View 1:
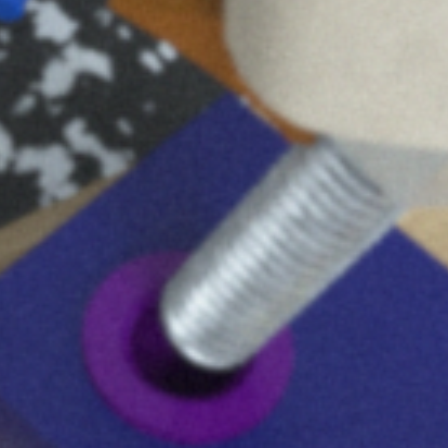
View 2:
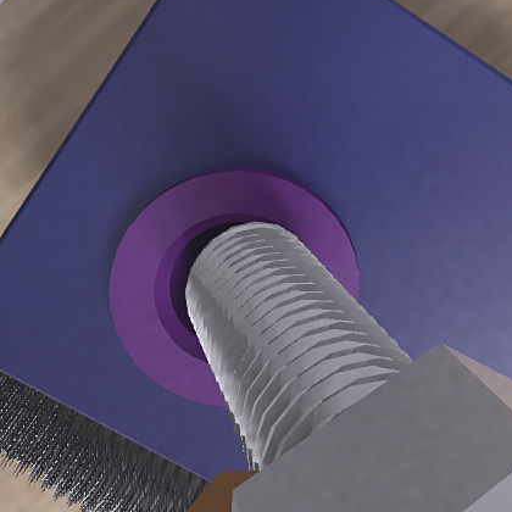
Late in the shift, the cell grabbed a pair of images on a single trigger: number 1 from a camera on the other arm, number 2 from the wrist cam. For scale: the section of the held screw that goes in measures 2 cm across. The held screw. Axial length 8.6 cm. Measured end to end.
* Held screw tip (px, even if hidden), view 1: (208, 319)
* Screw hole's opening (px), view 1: (188, 340)
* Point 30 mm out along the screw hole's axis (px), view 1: (216, 251)
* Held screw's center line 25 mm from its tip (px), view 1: (273, 254)
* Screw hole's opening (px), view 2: (236, 290)
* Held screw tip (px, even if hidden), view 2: (250, 283)
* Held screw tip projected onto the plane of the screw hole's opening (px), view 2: (253, 273)
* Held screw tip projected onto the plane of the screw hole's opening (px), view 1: (204, 330)

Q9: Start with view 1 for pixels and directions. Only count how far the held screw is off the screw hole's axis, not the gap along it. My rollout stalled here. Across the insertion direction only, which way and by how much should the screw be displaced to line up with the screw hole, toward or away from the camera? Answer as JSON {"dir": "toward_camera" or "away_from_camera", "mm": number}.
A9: {"dir": "toward_camera", "mm": 3}

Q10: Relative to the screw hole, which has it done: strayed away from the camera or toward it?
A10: away

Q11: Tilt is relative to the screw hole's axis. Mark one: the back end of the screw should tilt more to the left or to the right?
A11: left

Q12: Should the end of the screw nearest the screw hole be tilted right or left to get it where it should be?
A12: right

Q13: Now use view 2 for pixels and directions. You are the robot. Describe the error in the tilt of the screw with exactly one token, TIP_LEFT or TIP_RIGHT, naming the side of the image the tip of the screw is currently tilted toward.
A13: TIP_LEFT

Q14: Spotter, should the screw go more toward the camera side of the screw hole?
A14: No
